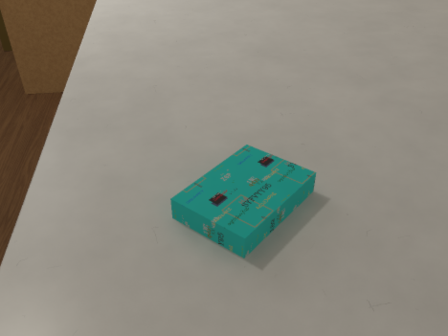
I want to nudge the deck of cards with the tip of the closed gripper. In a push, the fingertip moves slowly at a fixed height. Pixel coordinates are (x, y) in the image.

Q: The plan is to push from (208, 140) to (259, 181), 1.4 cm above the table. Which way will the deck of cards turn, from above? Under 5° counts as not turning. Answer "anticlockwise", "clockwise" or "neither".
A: clockwise
